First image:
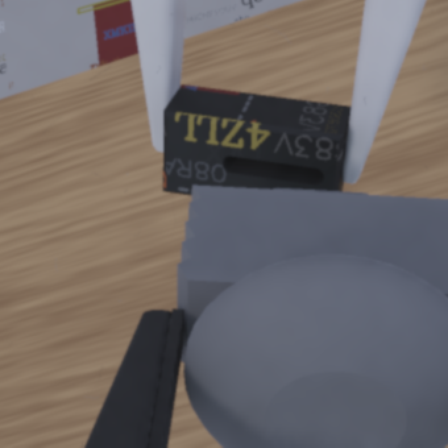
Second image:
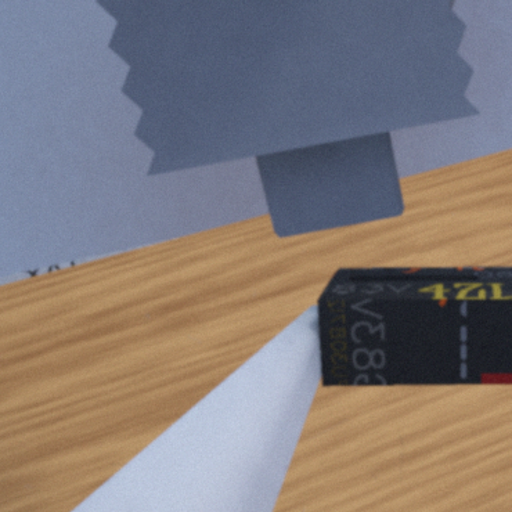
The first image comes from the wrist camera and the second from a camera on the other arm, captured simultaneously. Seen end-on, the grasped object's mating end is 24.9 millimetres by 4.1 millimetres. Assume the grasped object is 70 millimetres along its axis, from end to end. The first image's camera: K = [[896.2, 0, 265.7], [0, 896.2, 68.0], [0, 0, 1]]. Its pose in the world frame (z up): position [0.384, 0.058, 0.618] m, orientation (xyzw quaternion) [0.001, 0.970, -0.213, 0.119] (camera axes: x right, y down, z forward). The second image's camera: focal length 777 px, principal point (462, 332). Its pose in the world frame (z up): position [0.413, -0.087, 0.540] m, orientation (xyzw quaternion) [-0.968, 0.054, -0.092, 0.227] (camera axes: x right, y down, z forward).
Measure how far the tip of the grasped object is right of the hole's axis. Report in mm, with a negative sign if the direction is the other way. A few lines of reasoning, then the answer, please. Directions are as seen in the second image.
Tip at (340, 225), hole at (413, 278)
Gap along the axis ≈ 10.4 mm
Pushed straight in, it lands at (343, 279)
Its miss has a component of 70.4 px left
Scale that way ≈ 5.21 px/mm
Offset = 70.4 / 5.21 = 13.5 mm
Answer: -13.5

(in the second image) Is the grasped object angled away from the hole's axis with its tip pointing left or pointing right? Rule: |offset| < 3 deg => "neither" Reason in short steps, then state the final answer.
Tip at (340, 225)
30 mm back along its center line: (303, 59)
If it were straight, that would be at (332, 57)
The difference has a component of 29.5 px left
At about 5.71 px/mm, that's 29.5 / 5.71 = 5.2 mm
Its tail end leans asin(5.2 / 30) = 10° that way, so its tip points right
Answer: right
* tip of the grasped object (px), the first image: (320, 197)
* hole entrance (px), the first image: (272, 170)
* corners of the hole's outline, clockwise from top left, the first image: (222, 155), (323, 169), (322, 186), (222, 171)
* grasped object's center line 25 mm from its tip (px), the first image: (324, 260)
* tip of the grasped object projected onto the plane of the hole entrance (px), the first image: (326, 175)

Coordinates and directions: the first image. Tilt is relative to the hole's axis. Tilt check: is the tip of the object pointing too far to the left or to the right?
left

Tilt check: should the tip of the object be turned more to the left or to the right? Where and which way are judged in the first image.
right
